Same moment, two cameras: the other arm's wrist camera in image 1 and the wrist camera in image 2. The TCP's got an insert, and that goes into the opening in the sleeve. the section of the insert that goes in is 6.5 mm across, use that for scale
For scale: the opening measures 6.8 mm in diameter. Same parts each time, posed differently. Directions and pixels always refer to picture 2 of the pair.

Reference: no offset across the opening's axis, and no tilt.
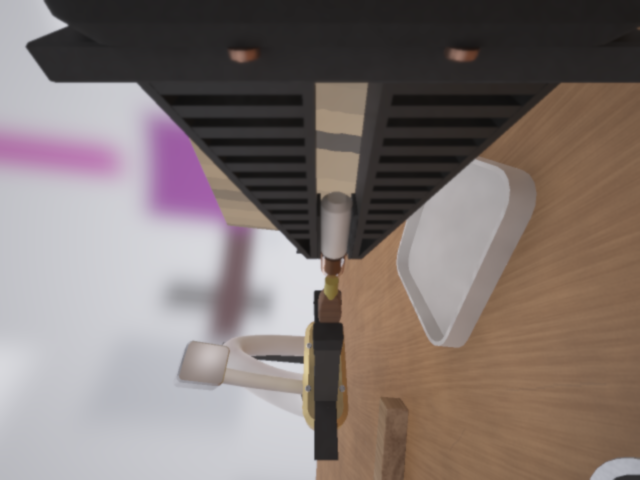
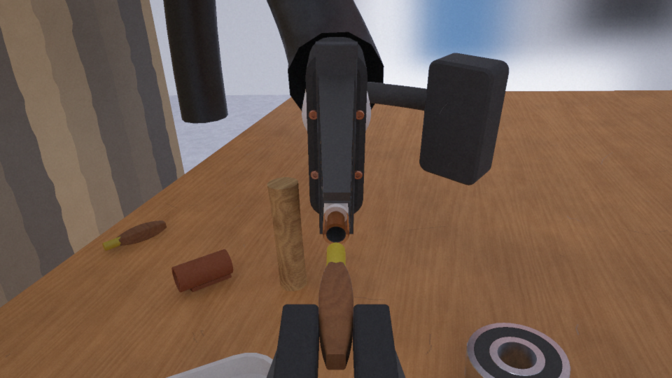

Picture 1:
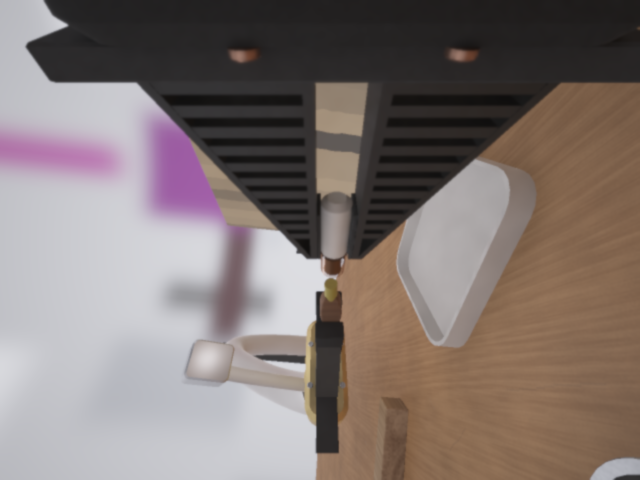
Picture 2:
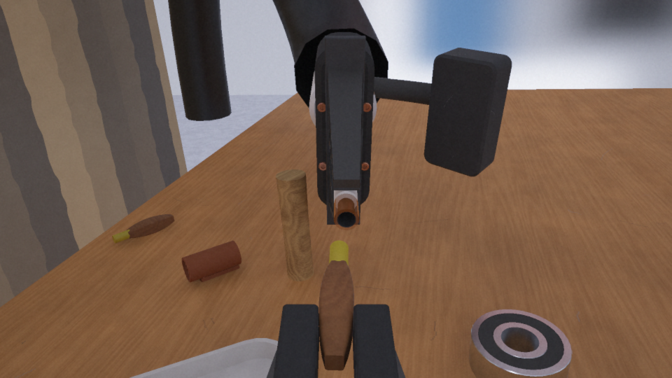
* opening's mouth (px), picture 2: x=346, y=219
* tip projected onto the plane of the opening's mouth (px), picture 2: x=338, y=219
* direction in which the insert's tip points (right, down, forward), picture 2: [0.03, -0.52, 0.85]

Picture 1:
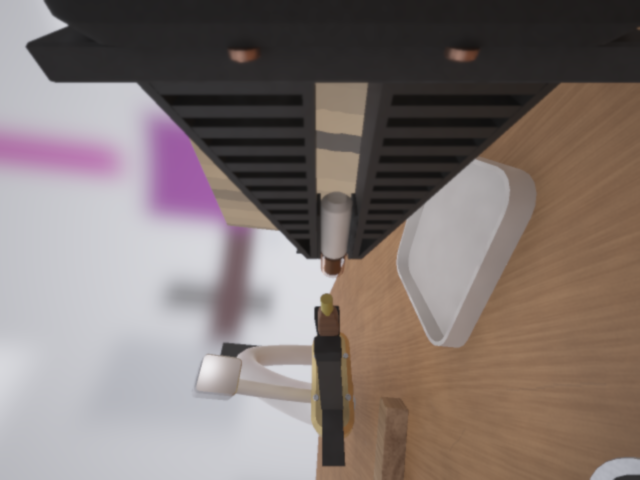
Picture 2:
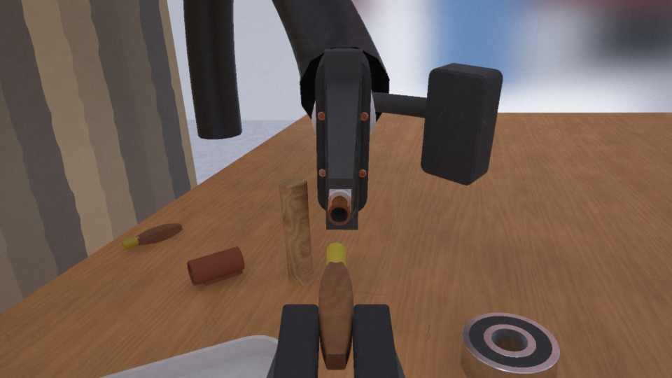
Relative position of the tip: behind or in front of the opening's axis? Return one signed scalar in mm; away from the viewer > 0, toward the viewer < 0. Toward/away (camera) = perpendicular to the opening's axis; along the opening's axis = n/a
-2
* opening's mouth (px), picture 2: x=339, y=215
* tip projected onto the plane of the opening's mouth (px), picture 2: x=337, y=210
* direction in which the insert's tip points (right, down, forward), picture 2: [0.00, -0.50, 0.87]

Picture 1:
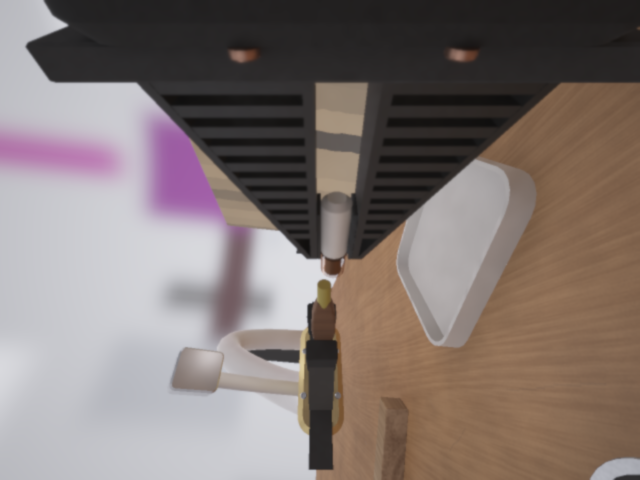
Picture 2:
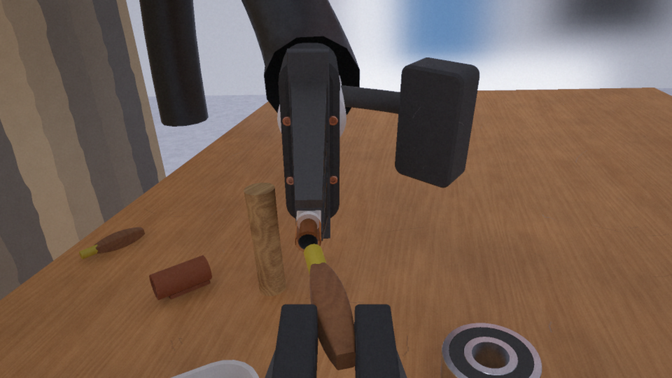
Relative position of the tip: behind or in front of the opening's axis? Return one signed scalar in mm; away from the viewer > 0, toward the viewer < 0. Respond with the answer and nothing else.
-3
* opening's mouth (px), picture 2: x=308, y=242
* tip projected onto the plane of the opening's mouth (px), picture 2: x=312, y=234
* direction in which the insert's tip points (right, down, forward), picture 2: [-0.22, -0.49, 0.84]

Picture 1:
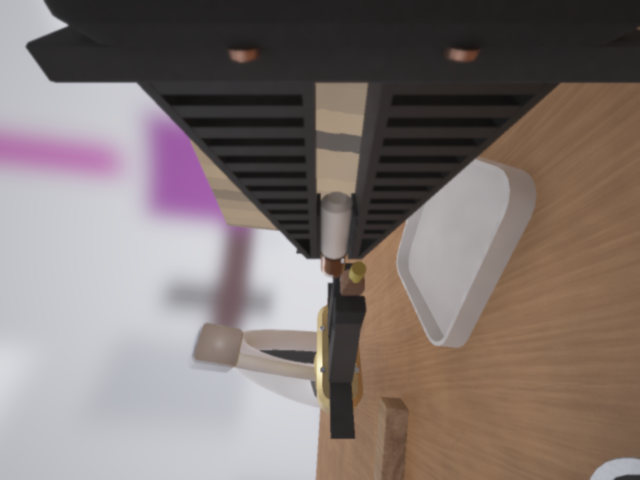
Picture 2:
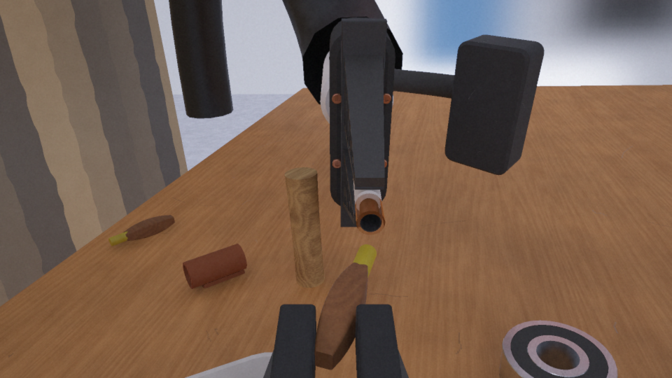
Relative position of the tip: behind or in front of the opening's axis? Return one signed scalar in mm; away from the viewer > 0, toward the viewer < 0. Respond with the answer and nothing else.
11
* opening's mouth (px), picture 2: x=370, y=223
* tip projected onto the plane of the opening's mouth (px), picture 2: x=367, y=249
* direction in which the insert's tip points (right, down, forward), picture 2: [0.30, -0.49, 0.82]
